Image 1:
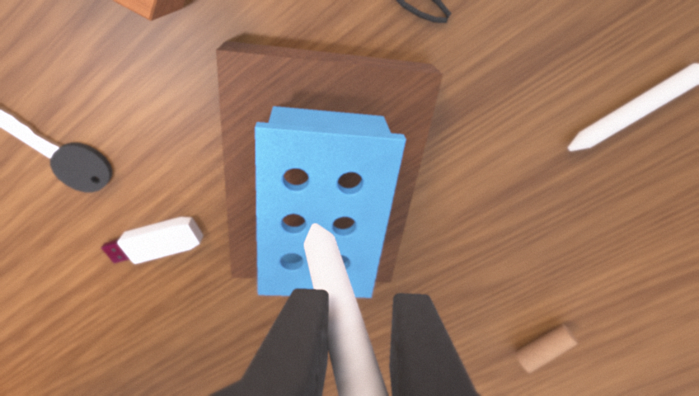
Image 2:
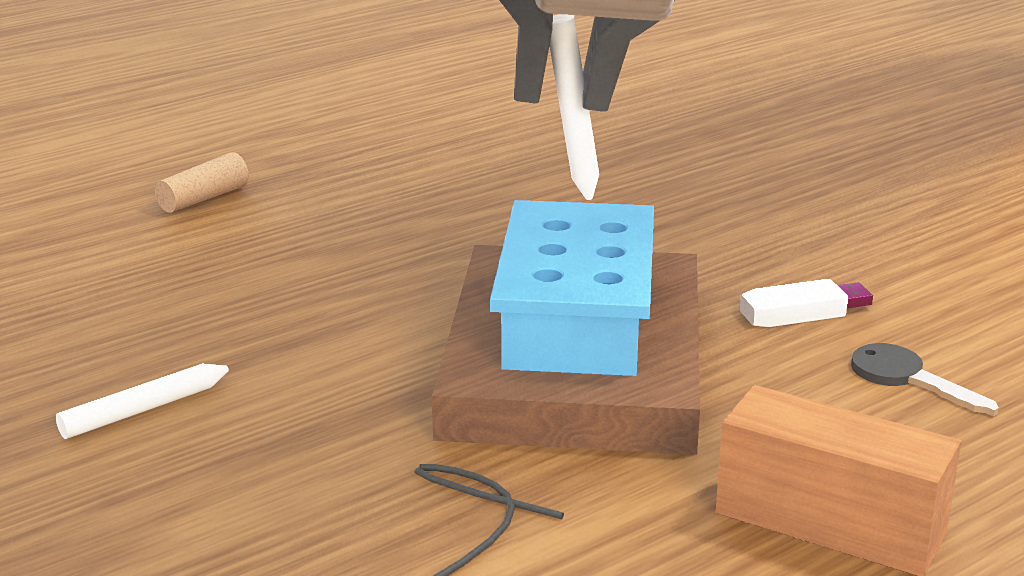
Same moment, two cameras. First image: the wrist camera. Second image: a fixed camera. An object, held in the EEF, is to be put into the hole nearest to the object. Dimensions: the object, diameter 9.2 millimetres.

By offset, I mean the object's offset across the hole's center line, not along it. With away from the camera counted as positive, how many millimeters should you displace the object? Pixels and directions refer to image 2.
1.1 mm
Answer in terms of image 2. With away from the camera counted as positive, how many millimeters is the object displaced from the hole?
-1.1 mm
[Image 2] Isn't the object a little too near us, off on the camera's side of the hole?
Yes
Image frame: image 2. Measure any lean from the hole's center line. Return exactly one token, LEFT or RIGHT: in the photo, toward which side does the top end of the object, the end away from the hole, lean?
LEFT
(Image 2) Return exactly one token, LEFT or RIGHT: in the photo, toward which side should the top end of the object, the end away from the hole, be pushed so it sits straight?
RIGHT
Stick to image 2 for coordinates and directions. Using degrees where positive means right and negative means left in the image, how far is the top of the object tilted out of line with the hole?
-10°
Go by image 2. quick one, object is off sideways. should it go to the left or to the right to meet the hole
to the right
